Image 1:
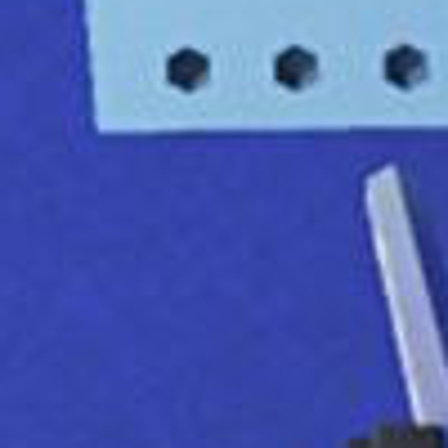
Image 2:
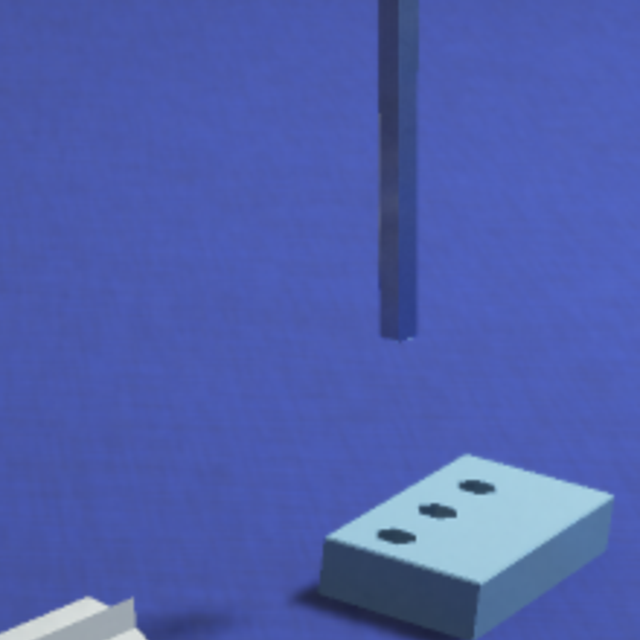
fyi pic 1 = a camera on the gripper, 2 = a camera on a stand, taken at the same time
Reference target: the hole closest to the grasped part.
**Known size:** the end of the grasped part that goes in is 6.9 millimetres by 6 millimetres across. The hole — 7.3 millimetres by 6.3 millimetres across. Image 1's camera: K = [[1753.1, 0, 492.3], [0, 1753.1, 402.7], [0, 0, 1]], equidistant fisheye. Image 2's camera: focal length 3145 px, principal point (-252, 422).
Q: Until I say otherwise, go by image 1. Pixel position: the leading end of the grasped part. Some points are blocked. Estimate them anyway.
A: (393, 190)

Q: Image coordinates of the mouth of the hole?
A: (405, 67)

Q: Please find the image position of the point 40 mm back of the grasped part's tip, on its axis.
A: (436, 358)

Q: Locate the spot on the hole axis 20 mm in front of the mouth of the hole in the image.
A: (398, 117)

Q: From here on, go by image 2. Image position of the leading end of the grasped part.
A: (398, 333)

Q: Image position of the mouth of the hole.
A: (396, 536)

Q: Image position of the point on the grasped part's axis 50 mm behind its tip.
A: (397, 42)

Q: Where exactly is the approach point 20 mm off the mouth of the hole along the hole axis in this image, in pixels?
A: (409, 423)

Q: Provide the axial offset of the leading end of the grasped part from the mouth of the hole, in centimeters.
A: 3.46 cm

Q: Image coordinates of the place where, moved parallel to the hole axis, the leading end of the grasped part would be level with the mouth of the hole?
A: (375, 530)

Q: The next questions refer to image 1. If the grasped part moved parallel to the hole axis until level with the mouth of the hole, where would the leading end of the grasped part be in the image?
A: (406, 93)

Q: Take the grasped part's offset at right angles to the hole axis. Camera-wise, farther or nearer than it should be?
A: Farther

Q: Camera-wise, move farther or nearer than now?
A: Nearer

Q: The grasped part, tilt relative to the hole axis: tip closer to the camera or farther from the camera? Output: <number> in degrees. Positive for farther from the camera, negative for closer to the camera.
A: -1

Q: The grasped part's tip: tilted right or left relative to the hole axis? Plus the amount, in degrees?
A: Left, 9°

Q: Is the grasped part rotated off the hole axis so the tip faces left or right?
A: Left

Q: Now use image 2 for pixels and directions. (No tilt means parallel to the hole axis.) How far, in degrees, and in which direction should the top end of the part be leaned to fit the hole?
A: 6° to the right

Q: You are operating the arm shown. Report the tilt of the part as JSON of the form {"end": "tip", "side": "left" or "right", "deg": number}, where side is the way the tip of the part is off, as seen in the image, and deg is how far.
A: {"end": "tip", "side": "right", "deg": 6}
